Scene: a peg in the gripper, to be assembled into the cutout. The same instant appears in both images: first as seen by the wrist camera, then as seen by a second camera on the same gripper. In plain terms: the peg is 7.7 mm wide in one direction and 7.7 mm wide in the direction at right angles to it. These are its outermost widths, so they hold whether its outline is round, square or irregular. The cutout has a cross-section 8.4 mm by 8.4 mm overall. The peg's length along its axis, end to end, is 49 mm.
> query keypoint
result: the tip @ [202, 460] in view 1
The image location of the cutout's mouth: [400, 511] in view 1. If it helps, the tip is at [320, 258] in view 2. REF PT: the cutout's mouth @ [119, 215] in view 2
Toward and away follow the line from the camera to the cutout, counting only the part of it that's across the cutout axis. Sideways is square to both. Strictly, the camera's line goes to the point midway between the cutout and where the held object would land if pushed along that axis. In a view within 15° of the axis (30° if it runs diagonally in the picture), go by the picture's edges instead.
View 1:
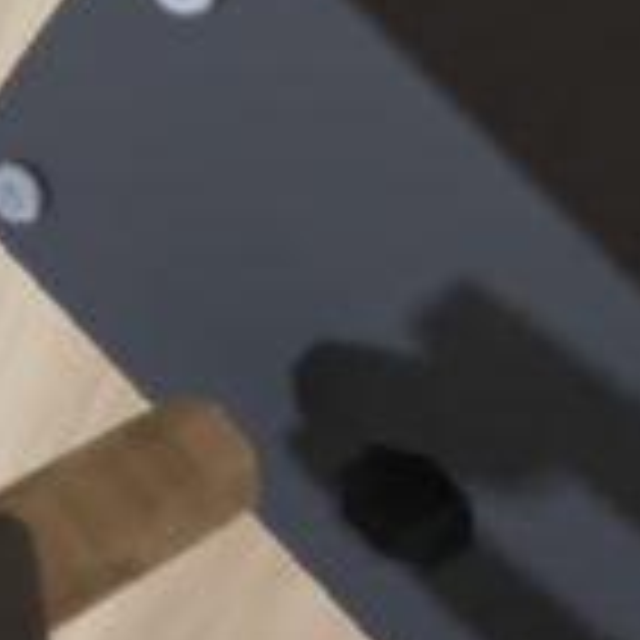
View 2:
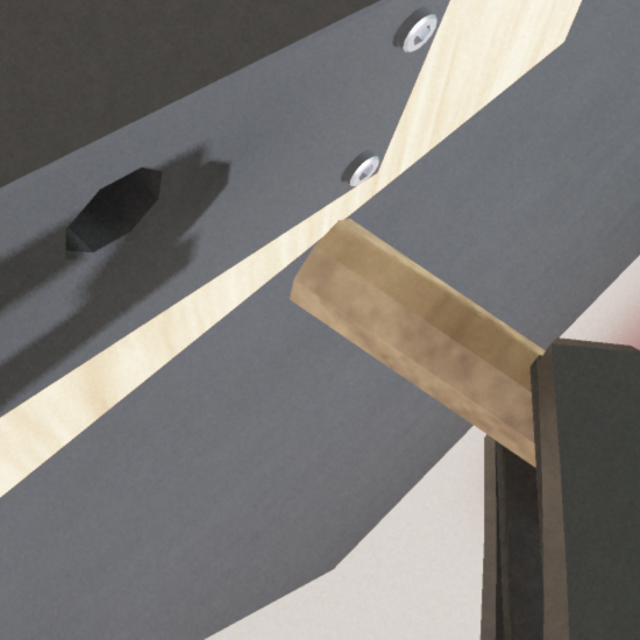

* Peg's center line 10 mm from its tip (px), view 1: [82, 528]
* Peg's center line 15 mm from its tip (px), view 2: [471, 361]
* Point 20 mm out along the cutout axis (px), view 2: [303, 401]
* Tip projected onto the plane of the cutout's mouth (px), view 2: [226, 166]
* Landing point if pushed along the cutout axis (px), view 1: [295, 371]
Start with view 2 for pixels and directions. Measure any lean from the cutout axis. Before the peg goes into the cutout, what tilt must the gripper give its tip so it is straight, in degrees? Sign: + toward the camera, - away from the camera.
-3°
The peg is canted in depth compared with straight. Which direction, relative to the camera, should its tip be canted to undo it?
Away from the camera
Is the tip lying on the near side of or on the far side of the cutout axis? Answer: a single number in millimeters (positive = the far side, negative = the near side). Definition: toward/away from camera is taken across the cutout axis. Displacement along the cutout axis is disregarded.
6.7
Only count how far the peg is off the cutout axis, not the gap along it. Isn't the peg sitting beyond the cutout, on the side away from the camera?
Yes
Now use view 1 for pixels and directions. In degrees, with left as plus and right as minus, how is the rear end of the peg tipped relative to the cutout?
+11°
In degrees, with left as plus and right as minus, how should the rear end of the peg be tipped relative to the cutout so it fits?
-11°
